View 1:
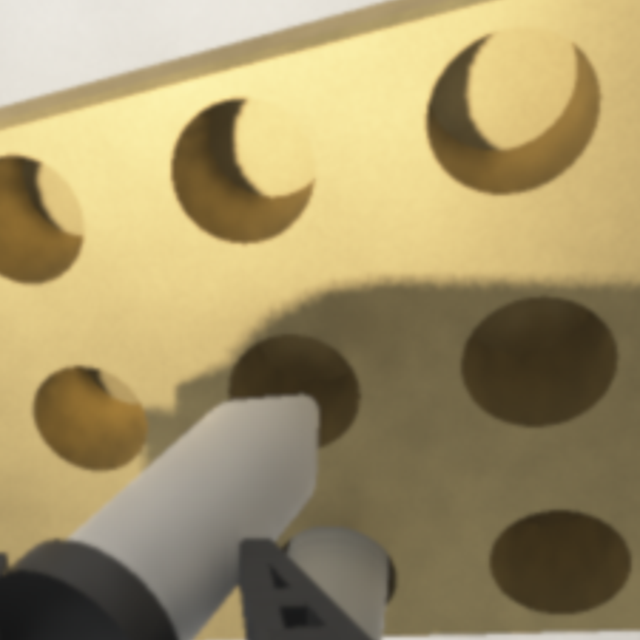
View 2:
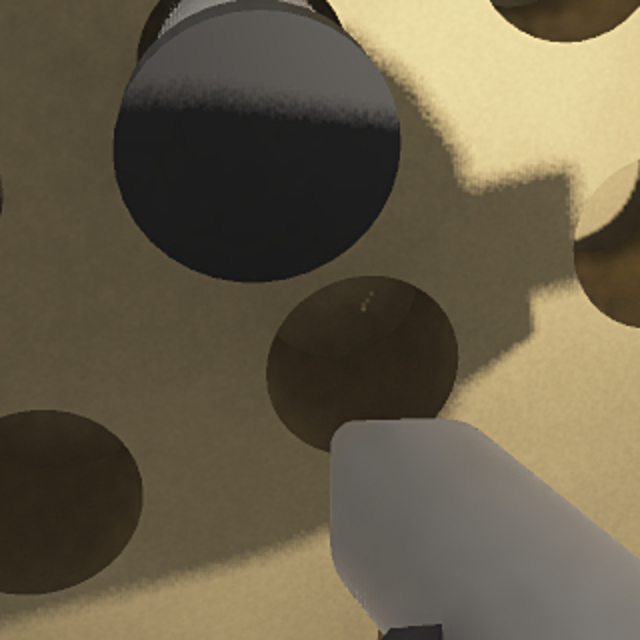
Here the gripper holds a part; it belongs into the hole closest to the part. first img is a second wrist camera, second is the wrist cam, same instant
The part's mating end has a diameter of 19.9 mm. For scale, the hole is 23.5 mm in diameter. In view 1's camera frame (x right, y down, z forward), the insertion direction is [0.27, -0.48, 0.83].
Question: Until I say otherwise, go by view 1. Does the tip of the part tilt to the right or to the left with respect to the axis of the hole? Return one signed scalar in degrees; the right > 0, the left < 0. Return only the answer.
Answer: 16
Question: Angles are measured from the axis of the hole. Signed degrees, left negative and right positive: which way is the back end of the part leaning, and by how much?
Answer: -16°
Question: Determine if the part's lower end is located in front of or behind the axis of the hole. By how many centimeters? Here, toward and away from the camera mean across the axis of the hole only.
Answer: 0.40 cm in front
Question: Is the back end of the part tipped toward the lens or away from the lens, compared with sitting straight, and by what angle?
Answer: Away from the lens, 4°
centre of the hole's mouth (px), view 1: (293,394)
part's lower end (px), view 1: (304,409)
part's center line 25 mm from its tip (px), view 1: (233,482)
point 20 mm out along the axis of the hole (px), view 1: (275,451)
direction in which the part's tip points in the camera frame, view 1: [0.54, -0.44, 0.72]
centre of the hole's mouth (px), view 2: (364,366)
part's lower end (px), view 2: (351,441)
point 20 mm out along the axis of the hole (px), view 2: (388,447)
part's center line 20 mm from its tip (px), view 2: (431,523)
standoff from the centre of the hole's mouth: 1.11 cm
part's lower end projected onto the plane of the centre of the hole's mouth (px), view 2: (340,397)
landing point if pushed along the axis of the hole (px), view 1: (312,379)
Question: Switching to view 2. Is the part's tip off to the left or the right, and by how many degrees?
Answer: The left, 17°
